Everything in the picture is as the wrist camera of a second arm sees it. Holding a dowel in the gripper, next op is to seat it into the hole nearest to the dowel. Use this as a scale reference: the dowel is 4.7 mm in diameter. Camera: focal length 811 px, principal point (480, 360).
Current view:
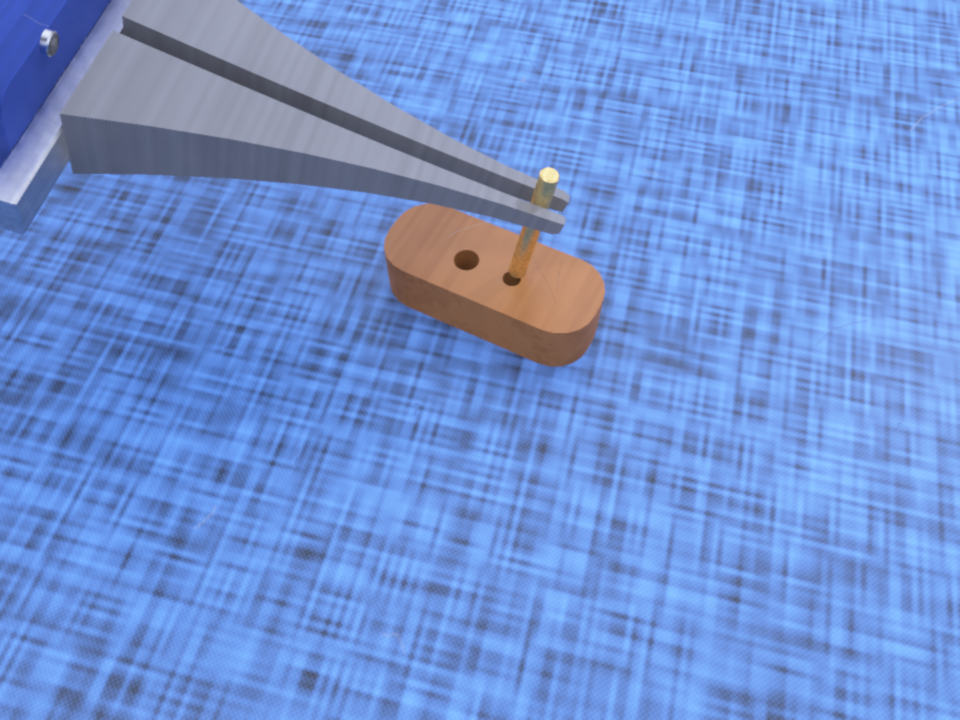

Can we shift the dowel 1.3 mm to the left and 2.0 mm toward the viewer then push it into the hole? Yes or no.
No. Swing the dowel's upper end 10° to the left, pivoting on its tip. Then make that move, and push it straight in.
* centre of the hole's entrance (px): (511, 278)
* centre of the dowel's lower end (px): (517, 271)
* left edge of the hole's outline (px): (502, 278)
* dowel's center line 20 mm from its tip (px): (533, 222)
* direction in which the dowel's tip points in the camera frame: [-0.17, 0.51, 0.84]
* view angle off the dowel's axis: 39°
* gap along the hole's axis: 0.5 mm
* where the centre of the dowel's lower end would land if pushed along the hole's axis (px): (516, 272)
